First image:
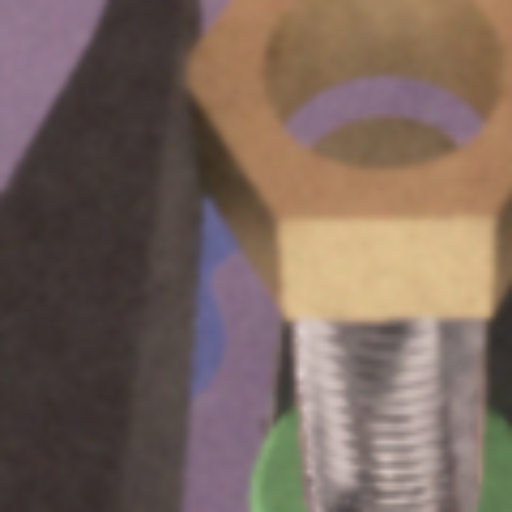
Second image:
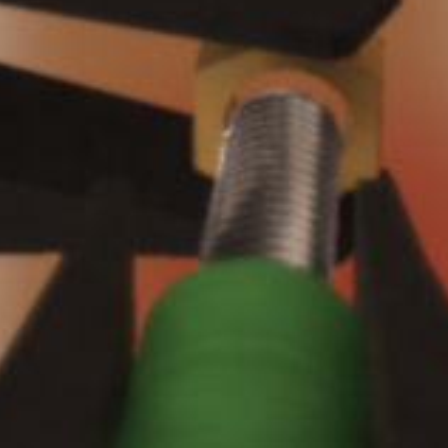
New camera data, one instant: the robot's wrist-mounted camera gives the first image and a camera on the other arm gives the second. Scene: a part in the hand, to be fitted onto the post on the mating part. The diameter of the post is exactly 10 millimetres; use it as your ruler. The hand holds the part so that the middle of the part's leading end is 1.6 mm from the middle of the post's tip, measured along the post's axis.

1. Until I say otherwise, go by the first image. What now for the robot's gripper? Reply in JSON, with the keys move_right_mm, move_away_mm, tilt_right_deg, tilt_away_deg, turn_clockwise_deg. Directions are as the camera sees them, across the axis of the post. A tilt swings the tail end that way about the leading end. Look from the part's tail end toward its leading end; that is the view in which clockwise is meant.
{"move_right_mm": 0.0, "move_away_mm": -0.2, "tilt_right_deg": 0, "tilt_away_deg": 0, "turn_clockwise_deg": 0}
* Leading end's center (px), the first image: (385, 172)
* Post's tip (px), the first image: (386, 194)
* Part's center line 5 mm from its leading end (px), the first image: (384, 111)
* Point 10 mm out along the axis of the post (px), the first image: (384, 72)
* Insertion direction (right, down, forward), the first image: [0.03, 0.70, 0.71]
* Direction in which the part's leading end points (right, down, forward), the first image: [0.03, 0.70, 0.71]
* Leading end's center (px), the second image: (287, 127)
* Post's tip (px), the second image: (283, 136)
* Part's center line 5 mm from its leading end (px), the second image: (291, 99)
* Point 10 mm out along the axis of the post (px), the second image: (291, 81)
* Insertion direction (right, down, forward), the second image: [-0.09, 0.43, -0.90]
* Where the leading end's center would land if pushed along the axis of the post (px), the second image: (286, 136)
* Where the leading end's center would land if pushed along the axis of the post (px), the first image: (385, 191)
